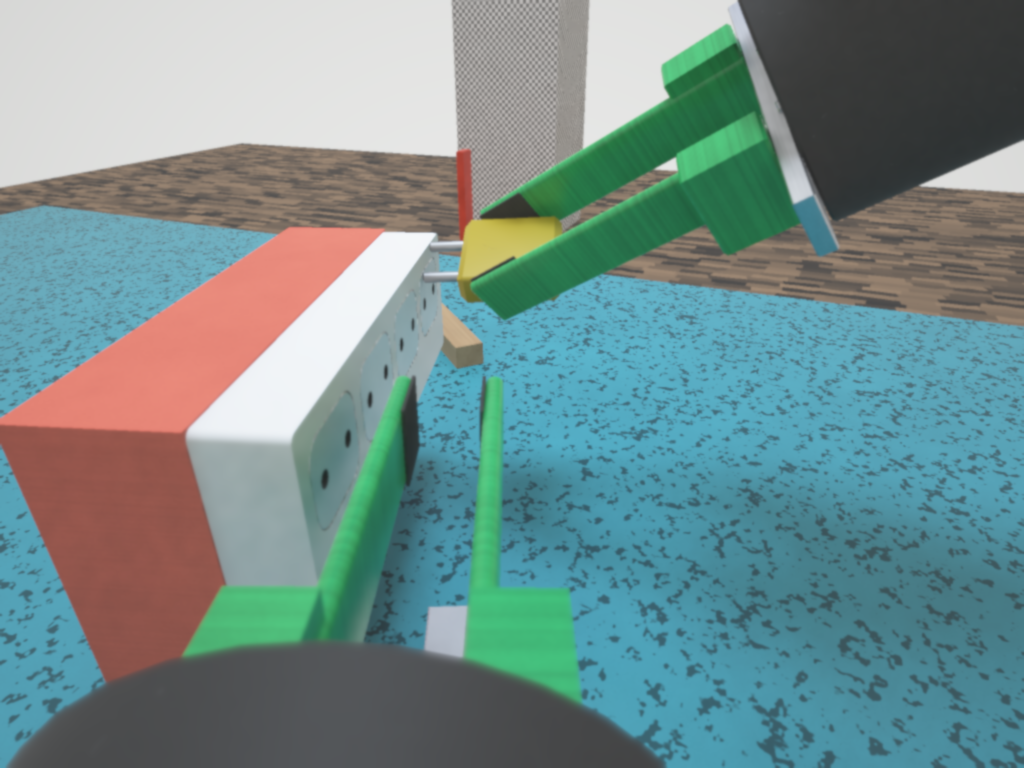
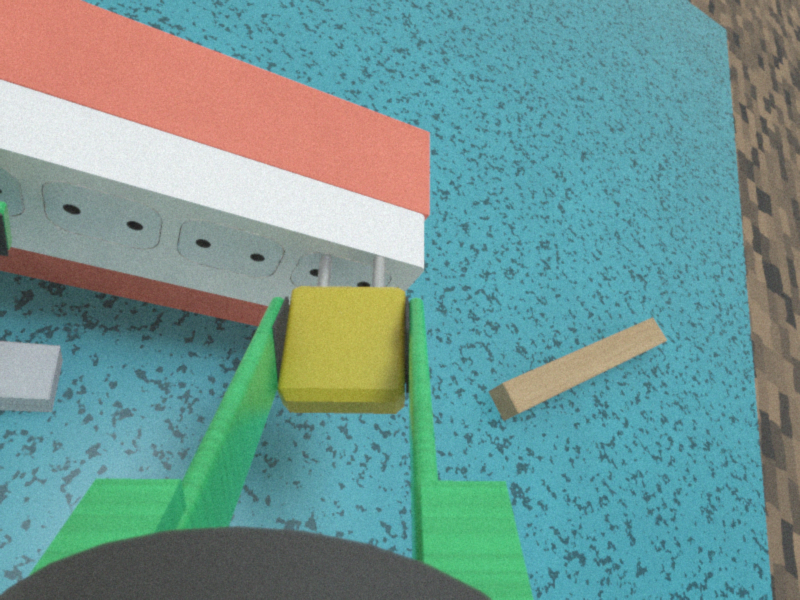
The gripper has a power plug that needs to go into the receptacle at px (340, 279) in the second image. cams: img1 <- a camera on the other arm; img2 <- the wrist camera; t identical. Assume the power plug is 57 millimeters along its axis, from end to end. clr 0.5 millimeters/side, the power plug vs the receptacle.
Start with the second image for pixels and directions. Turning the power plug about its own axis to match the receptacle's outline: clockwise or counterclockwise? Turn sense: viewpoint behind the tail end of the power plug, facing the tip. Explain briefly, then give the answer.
Across its tip, its midline runs from (320, 258) to (385, 258)
Matched to the receptacle, that would run from (321, 249) to (382, 267)
So it's rolled about 25° counterclockwise
=> Clockwise

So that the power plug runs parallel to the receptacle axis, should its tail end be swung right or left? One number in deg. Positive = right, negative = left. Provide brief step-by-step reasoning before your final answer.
Tip at (352, 258)
50 mm back along its center line: (343, 386)
If it were straight, that would be at (341, 390)
The difference has a component of 1.0 px right
At about 3.23 px/mm, that's 1.0 / 3.23 = 0.3 mm
Its tail end leans asin(0.3 / 50) = 0° that way
=> 0

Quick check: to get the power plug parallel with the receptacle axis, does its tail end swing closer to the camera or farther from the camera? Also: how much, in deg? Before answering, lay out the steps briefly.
Tip at (352, 258)
50 mm back along its center line: (343, 386)
If it were straight, that would be at (341, 390)
The difference has a component of 3.7 px closer to the camera
At about 1.18 px/mm, that's 3.7 / 1.18 = 3.1 mm
Its tail end leans asin(3.1 / 50) = 4° that way, so its tip points farther from the camera
=> Farther, 4°

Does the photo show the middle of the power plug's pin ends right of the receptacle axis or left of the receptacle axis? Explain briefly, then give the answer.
Tip at (352, 258), receptacle at (340, 279)
Gap along the axis ≈ 0.4 mm
Pushed straight in, it lands at (352, 257)
Its miss has a component of 10.4 px right
Scale that way ≈ 2.72 px/mm
Offset = 10.4 / 2.72 = 3.8 mm
=> Right

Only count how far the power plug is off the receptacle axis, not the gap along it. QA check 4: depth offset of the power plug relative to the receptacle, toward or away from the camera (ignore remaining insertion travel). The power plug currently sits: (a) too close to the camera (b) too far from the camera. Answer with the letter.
a

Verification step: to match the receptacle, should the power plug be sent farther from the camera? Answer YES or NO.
YES

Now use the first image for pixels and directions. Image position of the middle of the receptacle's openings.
(429, 296)

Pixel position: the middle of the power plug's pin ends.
(427, 262)

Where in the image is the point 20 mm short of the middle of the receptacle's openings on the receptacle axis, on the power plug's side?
(474, 297)

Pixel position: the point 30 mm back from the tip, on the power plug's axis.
(497, 259)

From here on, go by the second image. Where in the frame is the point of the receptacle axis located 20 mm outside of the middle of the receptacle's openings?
(336, 325)

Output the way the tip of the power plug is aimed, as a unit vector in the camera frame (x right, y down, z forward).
[0.01, -0.83, 0.56]

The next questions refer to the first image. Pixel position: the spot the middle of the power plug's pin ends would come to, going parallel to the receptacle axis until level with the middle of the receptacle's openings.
(426, 262)
